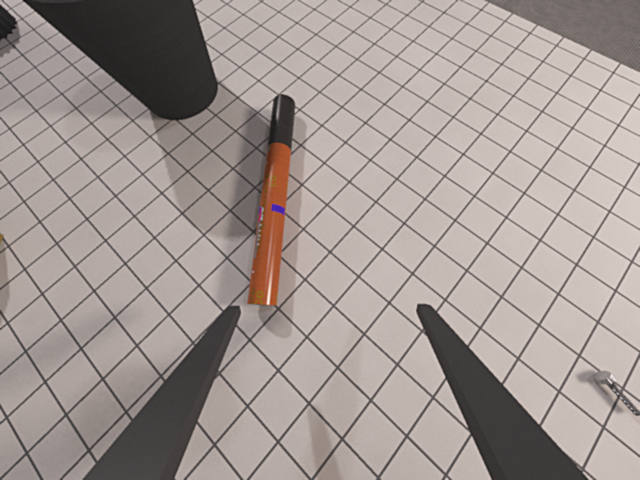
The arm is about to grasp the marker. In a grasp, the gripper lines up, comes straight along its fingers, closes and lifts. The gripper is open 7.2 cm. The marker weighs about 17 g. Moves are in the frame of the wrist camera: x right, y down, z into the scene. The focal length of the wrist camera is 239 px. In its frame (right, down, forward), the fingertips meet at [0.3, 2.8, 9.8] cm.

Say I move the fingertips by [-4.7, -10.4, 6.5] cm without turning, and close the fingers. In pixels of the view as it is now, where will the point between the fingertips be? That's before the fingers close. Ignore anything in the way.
[255, 128]

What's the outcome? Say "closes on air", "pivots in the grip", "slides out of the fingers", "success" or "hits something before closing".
success
